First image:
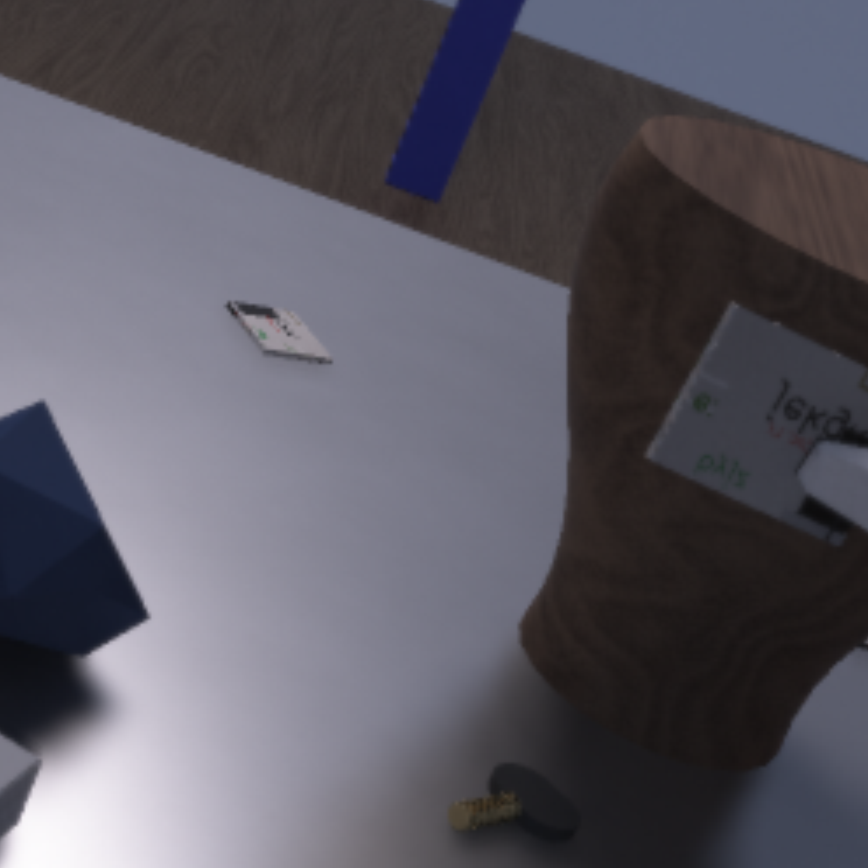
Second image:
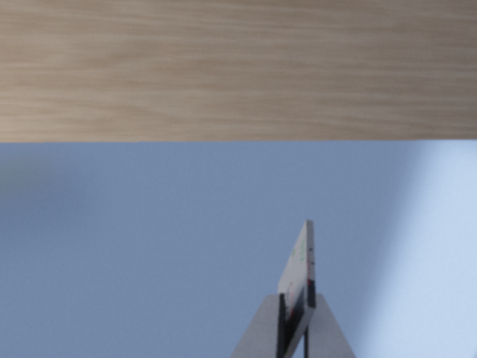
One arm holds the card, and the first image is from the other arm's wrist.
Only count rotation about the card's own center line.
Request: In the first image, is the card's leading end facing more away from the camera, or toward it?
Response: toward
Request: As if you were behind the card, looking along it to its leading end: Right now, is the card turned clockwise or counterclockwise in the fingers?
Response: clockwise
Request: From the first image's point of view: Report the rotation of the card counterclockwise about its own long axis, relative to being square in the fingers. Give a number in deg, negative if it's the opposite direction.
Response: 22
